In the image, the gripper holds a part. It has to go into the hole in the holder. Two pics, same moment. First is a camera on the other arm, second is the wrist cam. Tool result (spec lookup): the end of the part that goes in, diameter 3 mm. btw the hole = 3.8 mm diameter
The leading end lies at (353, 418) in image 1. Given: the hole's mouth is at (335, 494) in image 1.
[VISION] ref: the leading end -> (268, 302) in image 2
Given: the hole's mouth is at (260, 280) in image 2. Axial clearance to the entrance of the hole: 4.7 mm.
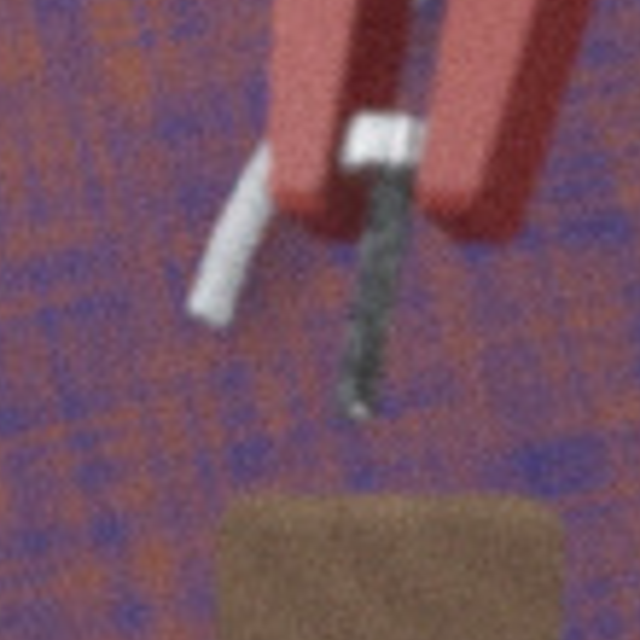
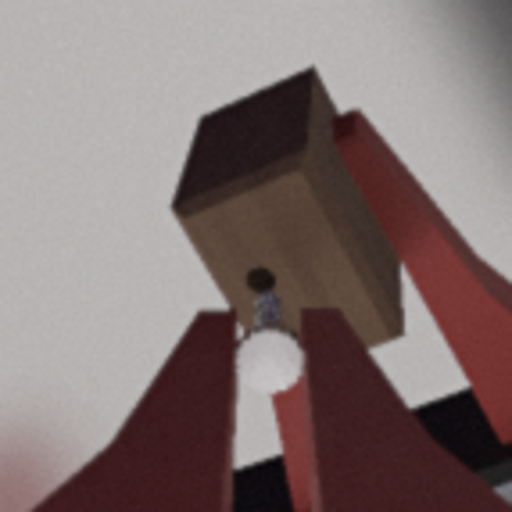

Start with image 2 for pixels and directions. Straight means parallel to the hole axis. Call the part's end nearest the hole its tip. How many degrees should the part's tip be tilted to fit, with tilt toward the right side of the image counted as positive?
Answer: 3°

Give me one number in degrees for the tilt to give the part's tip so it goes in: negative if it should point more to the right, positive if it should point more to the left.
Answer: -3°

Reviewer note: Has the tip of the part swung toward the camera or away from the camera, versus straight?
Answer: The tip has swung 14° away from the camera.

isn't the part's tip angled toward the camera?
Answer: no
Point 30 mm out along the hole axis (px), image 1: (337, 27)
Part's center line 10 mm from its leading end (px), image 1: (380, 267)
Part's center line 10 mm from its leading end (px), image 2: (269, 331)
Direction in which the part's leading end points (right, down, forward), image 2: [0.01, -0.19, 0.98]
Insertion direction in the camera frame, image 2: [0.09, -0.40, 0.91]
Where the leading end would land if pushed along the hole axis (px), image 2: (271, 282)
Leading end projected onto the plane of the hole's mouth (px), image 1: (353, 494)

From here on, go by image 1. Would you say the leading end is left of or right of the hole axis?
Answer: Right

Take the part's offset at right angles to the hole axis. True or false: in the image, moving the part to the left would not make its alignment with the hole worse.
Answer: True

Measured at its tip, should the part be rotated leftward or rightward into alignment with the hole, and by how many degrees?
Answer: Rightward, 10°

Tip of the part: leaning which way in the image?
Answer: Left
